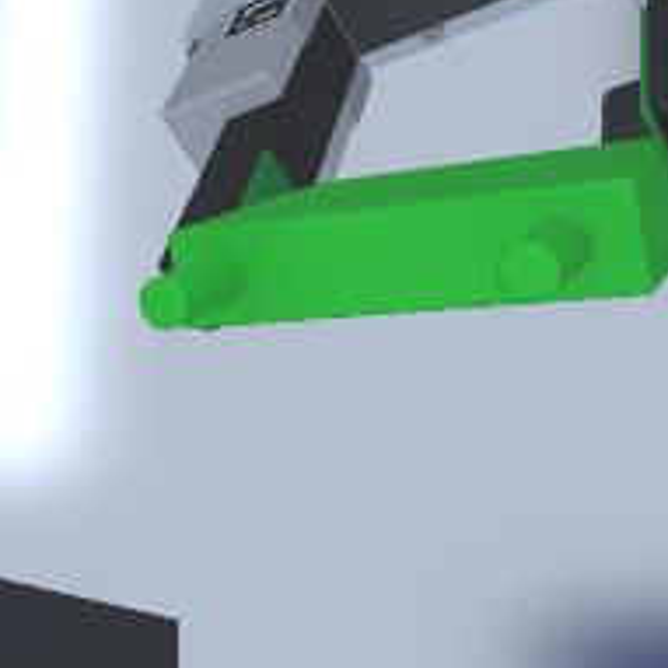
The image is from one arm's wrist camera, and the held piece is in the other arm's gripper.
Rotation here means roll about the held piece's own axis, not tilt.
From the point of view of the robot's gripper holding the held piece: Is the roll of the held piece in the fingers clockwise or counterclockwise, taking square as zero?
Counterclockwise

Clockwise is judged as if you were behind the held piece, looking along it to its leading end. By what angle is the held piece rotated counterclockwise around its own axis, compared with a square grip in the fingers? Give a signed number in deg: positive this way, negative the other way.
10.4

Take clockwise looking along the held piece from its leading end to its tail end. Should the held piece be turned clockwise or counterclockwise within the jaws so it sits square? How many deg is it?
Counterclockwise, 10.4 deg
